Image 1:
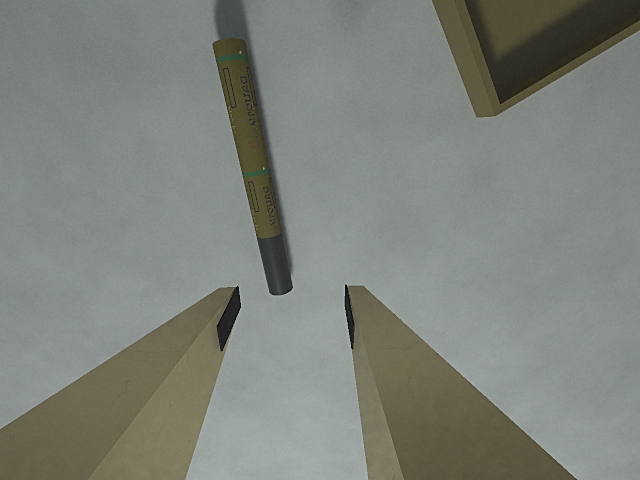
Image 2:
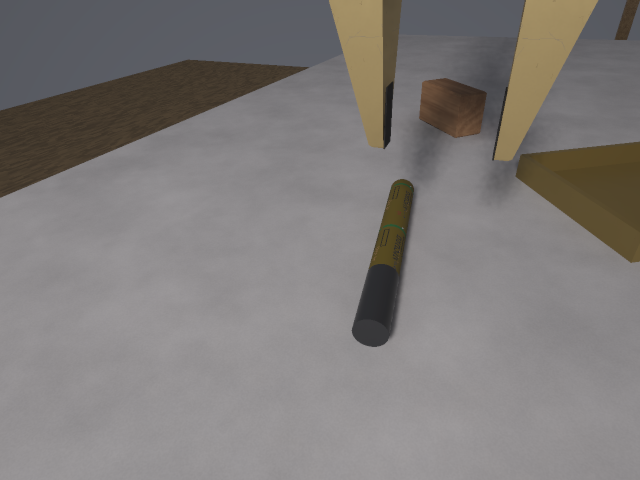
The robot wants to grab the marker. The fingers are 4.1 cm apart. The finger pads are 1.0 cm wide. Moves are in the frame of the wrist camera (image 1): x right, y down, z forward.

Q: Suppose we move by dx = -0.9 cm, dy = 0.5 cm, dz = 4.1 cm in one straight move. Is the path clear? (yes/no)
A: yes

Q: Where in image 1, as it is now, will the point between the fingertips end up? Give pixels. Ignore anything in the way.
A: (283, 289)

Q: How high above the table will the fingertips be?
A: 4.2 cm
